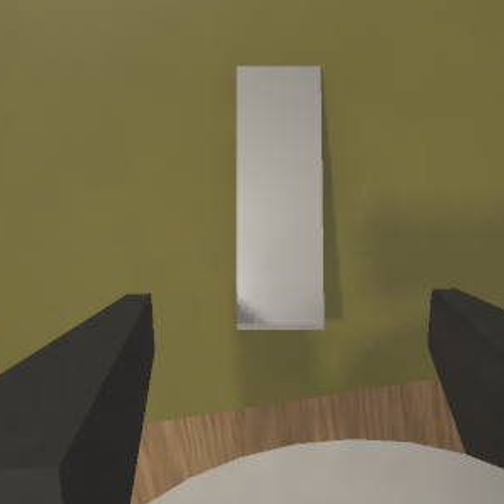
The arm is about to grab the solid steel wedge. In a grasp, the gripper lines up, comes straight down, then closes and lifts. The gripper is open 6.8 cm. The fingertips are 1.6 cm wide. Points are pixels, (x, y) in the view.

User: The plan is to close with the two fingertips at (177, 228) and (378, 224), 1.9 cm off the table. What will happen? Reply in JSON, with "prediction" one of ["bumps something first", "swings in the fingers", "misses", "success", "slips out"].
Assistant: {"prediction": "success"}
